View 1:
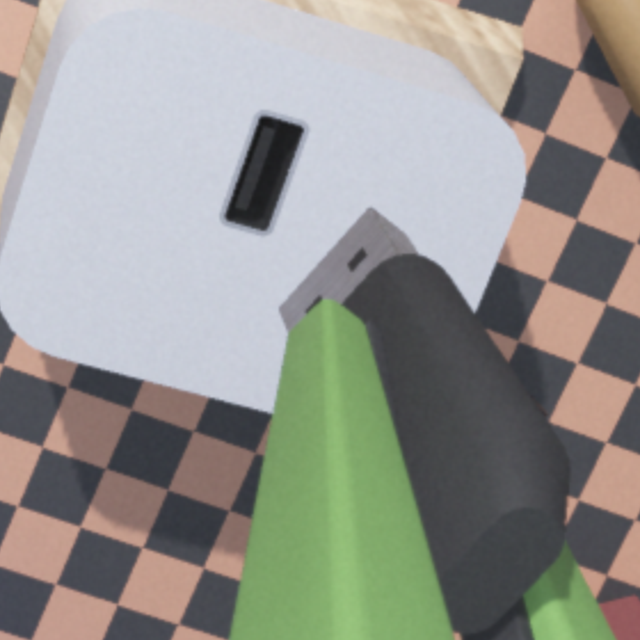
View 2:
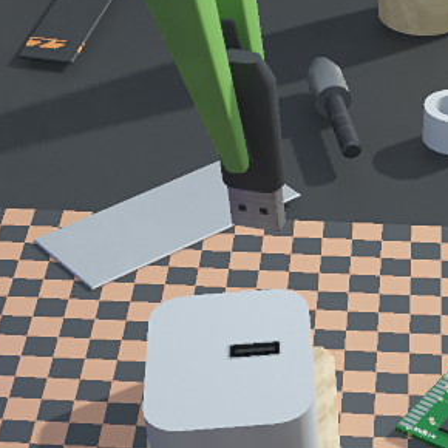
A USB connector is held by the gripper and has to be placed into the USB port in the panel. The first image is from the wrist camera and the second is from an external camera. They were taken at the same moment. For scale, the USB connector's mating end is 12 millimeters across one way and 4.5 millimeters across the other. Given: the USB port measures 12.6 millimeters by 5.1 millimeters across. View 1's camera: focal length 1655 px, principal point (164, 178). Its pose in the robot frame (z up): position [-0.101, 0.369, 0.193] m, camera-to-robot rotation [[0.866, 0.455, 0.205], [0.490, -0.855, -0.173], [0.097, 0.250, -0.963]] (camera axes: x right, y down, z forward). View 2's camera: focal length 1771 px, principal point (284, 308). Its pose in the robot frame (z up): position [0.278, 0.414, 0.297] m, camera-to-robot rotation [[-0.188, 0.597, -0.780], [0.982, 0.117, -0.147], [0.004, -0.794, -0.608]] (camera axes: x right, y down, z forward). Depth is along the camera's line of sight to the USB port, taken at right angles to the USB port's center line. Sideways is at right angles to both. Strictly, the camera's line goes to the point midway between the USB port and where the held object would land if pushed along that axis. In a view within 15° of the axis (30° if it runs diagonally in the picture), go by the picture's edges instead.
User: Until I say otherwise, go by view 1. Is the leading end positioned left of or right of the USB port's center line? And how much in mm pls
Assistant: right, 3.3 mm

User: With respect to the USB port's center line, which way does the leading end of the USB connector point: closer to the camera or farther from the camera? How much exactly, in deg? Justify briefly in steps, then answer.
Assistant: If it were straight, the USB connector would be seen about 25° from end-on
It's seen about 26° from end-on
Its rear end leans 26 - 25 = 1° farther from the camera, so its leading end points closer to the camera
Answer: closer, 1°

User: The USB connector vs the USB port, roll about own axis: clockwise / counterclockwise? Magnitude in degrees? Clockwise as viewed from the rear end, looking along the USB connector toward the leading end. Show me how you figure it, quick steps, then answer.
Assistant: Across its leading end, its midline runs from (295, 323) to (388, 219)
Matched to the USB port, that would run from (318, 333) to (366, 208)
So it's rolled about 22° clockwise
Answer: clockwise, 22°

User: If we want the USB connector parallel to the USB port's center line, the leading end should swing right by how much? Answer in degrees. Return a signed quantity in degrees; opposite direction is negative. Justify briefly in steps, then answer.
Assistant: Leading end at (341, 271)
30 mm back along its center line: (430, 444)
If it were straight, that would be at (417, 441)
The difference has a component of 11.4 px right
At about 14.76 px/mm, that's 11.4 / 14.76 = 0.8 mm
Its rear end leans asin(0.8 / 30) = 2° that way, so its leading end points left
Answer: 2

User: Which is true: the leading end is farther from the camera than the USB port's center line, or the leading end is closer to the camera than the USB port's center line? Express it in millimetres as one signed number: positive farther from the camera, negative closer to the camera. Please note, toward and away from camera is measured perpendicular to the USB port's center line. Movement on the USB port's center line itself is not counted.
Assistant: -3.3

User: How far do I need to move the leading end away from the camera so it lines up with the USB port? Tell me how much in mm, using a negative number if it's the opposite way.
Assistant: 3.3
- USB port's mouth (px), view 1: (263, 173)
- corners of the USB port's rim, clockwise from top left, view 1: (260, 113), (305, 126), (266, 232), (222, 219)
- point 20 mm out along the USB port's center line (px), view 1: (290, 242)
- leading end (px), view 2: (258, 223)
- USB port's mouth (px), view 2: (254, 349)
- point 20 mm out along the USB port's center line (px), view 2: (246, 285)
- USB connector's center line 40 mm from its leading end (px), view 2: (242, 77)
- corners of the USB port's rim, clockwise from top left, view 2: (229, 345), (279, 341), (279, 354), (228, 358)
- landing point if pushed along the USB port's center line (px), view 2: (273, 349)
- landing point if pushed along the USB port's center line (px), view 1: (281, 135)

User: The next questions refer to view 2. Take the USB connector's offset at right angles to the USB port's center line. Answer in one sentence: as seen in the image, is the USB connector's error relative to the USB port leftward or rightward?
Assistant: Its error is rightward.

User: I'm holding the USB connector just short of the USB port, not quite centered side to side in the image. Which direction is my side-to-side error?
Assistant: Rightward.
